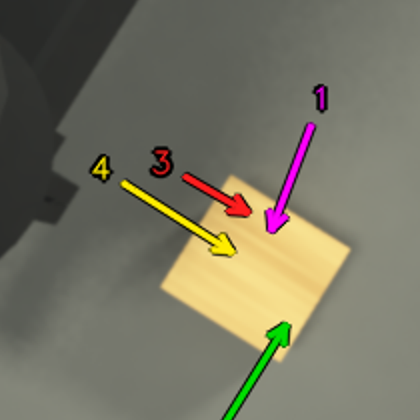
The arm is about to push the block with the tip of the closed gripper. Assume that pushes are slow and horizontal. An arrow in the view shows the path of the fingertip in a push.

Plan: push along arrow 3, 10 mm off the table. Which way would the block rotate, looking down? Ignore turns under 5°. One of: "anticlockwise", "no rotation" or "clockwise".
clockwise
